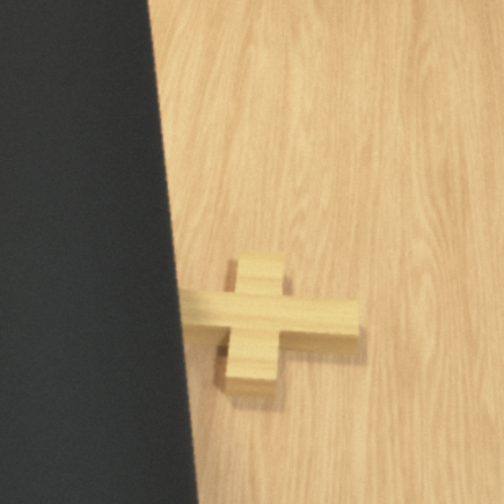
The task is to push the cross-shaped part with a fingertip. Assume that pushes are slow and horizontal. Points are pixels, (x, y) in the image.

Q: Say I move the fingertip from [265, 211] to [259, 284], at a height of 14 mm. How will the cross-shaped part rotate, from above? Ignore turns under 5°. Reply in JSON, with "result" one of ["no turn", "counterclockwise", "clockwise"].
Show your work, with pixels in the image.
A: In the image, it goes mostly down.
The center of mass is at [256, 321]. Projected to the push's height, it's at [256, 315].
The push's line passes through the center of mass.
Pushing down, through the center of mass, slides it with almost no turn.
Answer: {"result": "no turn"}
